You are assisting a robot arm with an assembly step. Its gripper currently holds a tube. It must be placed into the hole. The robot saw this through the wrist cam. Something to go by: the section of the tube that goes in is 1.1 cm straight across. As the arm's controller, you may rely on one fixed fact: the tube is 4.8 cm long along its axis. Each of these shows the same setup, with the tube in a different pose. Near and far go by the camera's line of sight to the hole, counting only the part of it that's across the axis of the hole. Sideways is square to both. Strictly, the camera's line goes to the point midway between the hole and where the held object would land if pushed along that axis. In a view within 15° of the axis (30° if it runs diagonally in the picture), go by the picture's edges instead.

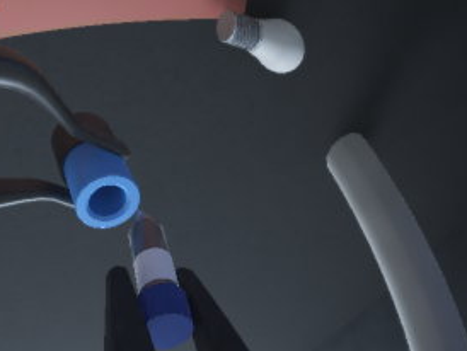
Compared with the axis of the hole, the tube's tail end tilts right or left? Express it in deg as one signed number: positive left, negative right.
+7
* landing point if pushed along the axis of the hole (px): (133, 198)
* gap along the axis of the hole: 8 mm

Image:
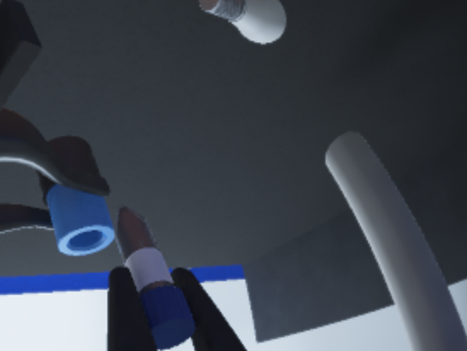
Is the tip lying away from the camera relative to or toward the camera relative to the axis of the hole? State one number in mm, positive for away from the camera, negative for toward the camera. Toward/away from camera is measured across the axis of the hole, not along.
-26
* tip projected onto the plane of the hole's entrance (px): (117, 194)
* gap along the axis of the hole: 6 mm
